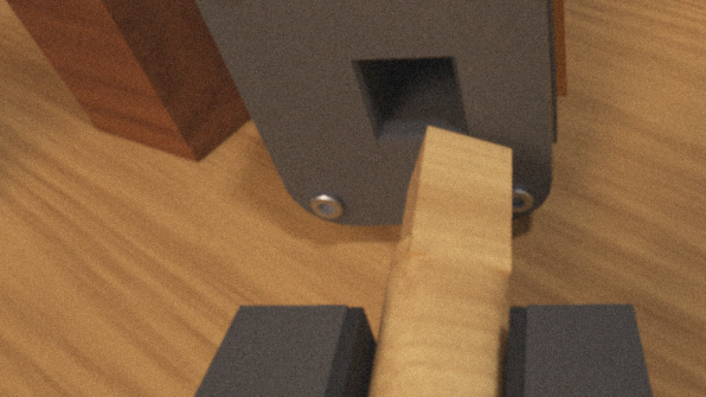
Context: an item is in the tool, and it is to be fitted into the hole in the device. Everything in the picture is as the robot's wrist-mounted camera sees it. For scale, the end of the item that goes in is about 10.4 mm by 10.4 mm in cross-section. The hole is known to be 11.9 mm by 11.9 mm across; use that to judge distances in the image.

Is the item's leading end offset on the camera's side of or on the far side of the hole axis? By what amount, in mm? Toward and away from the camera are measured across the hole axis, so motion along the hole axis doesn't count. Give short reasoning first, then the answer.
Tip at x=459, y=166, hole at x=413, y=101
Gap along the axis ≈ 9.3 mm
Pushed straight in, it lands at x=465, y=120
Its miss has a component of 7.1 px away from the camera
Scale that way ≈ 5.97 px/mm
Offset = 7.1 / 5.97 = 1.2 mm
Answer: 1.2 mm to the far side

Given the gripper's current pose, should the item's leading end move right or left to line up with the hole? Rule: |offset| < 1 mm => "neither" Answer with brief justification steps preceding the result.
Tip at x=459, y=166, hole at x=413, y=101
Gap along the axis ≈ 9.3 mm
Pushed straight in, it lands at x=465, y=120
Its miss has a component of 54.7 px right
Scale that way ≈ 7.67 px/mm
Offset = 54.7 / 7.67 = 7.1 mm
Answer: left

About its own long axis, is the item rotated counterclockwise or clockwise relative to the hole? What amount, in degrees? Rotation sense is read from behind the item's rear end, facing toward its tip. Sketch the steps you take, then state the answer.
Across its tip, its midline runs from x=420, y=155 to x=496, y=176
Matched to the hole, that would run from x=419, y=168 to x=498, y=163
So it's rolled about 24° clockwise
Answer: 24° clockwise

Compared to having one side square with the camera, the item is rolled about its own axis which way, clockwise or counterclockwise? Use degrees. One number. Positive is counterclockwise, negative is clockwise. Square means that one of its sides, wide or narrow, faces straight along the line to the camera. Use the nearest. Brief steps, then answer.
Across its tip, its midline runs from x=420, y=155 to x=496, y=176
Square to the camera, that would run from x=419, y=162 to x=498, y=170
So it's rolled about 12° clockwise
Answer: -12

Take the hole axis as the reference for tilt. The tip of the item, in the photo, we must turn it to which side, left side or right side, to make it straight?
right

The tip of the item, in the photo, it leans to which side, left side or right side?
left

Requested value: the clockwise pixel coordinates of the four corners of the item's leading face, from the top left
x=429, y=125, x=509, y=147, x=485, y=201, x=411, y=183

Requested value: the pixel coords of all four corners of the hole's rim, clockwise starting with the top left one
x=356, y=64, x=451, y=60, x=465, y=135, x=379, y=138

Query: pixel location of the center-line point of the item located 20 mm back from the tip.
x=448, y=292

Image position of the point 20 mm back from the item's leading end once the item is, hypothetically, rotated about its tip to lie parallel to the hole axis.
x=441, y=293
